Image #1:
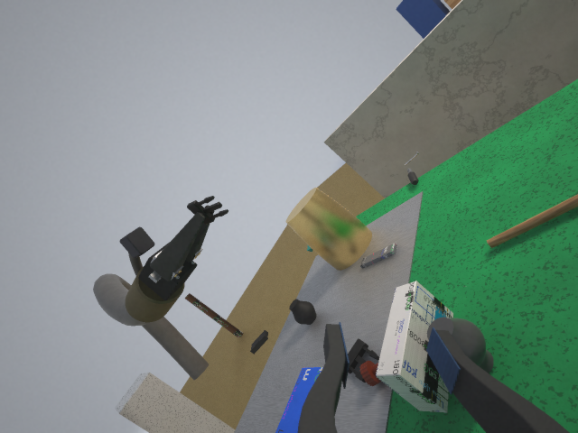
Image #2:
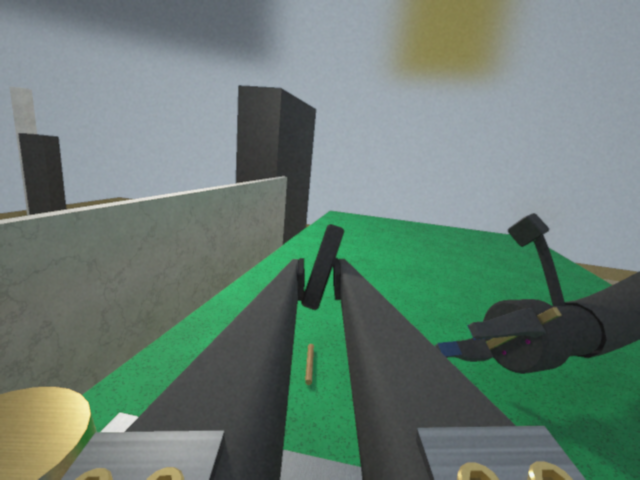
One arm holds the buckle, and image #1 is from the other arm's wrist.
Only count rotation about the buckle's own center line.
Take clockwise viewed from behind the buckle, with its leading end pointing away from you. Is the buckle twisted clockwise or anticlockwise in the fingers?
clockwise
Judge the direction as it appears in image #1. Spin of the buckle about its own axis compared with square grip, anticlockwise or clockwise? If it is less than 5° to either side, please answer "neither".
anticlockwise
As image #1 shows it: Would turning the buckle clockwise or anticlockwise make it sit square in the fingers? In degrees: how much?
clockwise, 20°
